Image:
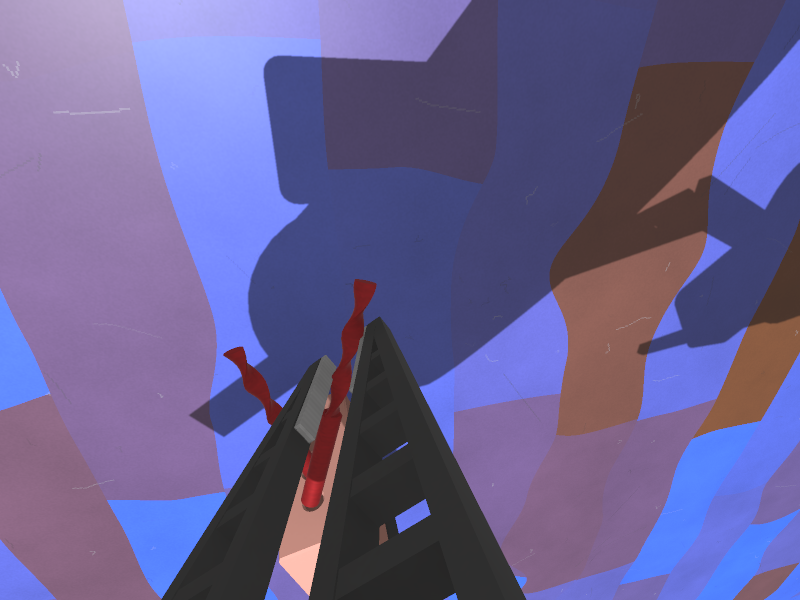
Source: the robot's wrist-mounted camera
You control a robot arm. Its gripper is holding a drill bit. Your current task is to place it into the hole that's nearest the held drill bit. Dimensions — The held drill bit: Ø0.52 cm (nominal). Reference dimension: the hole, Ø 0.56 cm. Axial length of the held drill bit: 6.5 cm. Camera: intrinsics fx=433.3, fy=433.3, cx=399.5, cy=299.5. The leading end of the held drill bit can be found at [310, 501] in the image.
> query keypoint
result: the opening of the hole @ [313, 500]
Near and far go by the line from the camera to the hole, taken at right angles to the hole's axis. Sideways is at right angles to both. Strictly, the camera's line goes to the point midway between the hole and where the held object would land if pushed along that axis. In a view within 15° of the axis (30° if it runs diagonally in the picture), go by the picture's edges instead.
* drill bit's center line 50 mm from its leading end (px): [351, 339]
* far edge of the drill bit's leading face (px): [306, 495]
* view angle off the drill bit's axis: 45 deg
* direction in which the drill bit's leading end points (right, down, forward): [-0.26, 0.91, 0.31]
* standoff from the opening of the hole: 2.2 mm
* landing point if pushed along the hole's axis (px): [313, 505]

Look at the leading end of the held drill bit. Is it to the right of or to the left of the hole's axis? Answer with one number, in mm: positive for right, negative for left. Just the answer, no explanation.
-0.9

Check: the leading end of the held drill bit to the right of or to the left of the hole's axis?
left

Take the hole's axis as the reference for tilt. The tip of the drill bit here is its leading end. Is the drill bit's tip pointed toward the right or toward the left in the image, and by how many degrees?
Toward the left, 34°

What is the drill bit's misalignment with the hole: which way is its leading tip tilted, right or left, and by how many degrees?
Left, 34 degrees

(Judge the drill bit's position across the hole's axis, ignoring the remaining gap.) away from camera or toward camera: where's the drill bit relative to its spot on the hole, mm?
toward camera, 1.5 mm

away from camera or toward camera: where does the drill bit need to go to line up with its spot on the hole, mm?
away from camera, 1.5 mm
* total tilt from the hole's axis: 35 deg
